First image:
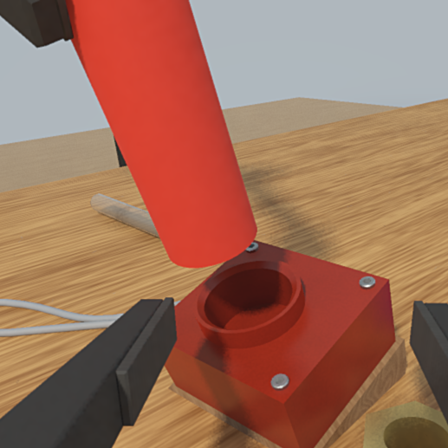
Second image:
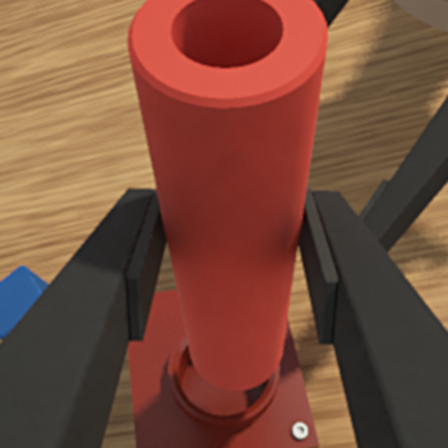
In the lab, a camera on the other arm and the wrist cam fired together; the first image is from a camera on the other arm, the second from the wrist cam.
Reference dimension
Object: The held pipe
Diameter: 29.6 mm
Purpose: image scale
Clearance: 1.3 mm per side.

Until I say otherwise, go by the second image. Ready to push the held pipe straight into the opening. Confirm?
No. Shift the held pipe 4.1 mm left and 1.7 mm to the far side. Then guide it straight in.

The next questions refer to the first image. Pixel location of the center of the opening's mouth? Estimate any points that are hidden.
(246, 293)

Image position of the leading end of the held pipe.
(212, 239)

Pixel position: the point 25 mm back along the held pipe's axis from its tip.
(185, 167)

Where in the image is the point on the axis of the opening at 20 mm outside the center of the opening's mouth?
(230, 247)

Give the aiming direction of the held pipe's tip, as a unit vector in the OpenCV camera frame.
[0.22, 0.73, 0.65]

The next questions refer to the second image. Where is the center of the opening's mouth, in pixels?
(223, 367)

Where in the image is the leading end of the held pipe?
(236, 344)

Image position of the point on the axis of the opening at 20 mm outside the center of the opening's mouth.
(223, 345)

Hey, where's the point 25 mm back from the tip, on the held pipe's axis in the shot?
(235, 311)

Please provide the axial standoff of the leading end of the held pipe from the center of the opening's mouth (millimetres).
25.1 mm

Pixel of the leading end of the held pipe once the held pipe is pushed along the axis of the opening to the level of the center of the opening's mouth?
(235, 371)

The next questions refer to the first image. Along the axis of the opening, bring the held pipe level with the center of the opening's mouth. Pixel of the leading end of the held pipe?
(234, 297)
